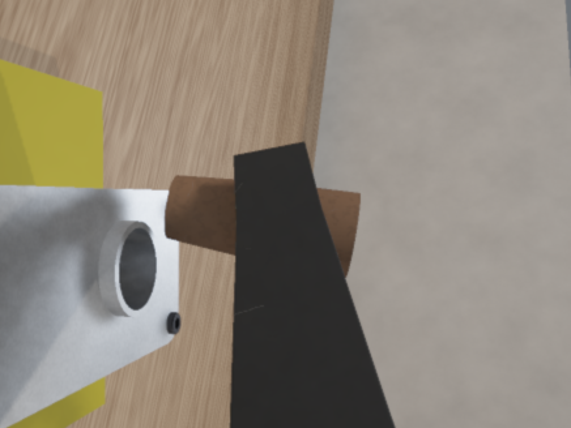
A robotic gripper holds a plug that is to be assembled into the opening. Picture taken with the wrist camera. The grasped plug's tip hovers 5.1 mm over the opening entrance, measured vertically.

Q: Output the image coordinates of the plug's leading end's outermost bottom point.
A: [167, 238]
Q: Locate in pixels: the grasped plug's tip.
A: [172, 207]
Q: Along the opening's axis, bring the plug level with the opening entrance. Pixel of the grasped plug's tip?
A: [154, 206]
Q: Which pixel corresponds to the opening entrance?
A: [138, 269]
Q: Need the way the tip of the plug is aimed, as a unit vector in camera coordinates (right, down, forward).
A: [-0.97, -0.16, 0.16]
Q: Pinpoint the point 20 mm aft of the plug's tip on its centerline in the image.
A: [251, 219]
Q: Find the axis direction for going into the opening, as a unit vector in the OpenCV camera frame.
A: [-0.93, -0.02, 0.36]
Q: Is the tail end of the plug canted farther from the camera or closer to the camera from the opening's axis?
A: Farther
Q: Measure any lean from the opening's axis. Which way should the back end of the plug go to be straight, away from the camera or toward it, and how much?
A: Toward the camera, 12 degrees.
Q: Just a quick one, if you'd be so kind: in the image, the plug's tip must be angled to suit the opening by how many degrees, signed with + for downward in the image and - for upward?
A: +8°
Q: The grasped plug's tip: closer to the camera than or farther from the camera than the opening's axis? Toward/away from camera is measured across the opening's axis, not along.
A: Farther
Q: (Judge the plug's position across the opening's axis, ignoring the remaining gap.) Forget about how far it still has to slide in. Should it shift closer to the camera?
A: Yes
